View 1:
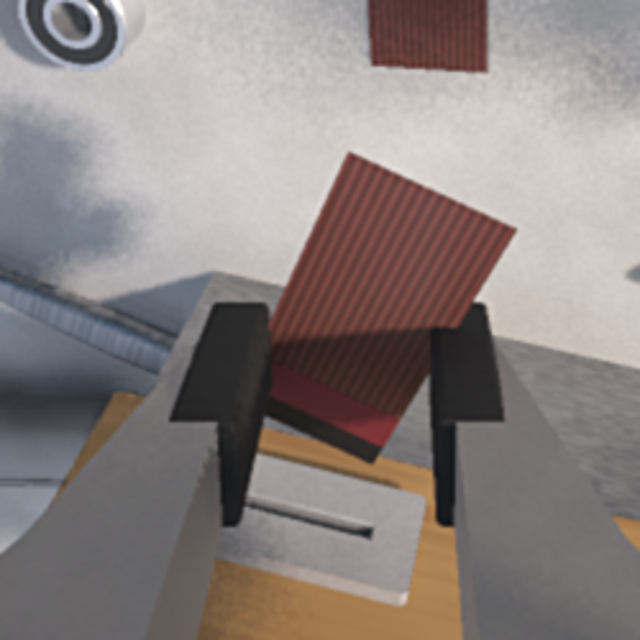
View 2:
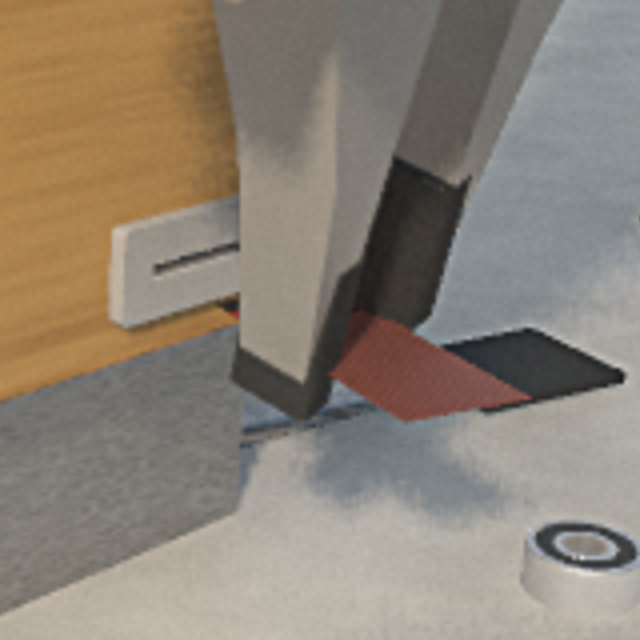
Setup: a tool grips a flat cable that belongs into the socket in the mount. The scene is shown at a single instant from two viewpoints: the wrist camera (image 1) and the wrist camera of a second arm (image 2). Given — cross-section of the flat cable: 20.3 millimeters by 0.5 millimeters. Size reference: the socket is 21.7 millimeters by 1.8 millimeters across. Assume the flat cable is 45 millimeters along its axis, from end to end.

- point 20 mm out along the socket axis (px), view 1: (304, 414)
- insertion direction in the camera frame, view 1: [-0.11, 0.85, 0.51]
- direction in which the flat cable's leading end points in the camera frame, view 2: [-0.49, -0.34, 0.80]
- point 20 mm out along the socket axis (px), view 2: (307, 292)
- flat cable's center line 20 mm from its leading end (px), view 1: (355, 335)
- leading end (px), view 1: (303, 432)
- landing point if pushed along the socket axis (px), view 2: (206, 271)
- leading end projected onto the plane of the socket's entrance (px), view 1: (297, 496)
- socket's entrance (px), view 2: (205, 257)
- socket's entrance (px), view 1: (294, 511)
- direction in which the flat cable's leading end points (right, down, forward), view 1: [-0.37, 0.78, 0.51]
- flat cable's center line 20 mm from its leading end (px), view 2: (354, 342)
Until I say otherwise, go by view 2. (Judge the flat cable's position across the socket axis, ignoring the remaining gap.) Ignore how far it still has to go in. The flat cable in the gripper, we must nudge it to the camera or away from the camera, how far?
To the camera, 1.3 mm.
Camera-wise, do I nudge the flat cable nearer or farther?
nearer
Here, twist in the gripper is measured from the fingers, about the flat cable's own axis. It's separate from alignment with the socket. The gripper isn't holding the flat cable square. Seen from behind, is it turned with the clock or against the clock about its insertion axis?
It's turned with the clock.
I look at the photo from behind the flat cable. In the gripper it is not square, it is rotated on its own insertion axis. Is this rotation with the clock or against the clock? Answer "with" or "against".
with
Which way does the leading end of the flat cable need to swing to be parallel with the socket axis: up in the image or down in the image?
down
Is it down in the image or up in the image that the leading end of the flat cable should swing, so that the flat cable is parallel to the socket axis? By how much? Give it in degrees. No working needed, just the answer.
7 degrees down
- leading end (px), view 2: (274, 295)
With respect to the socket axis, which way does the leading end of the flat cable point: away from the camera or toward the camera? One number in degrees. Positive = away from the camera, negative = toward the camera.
13
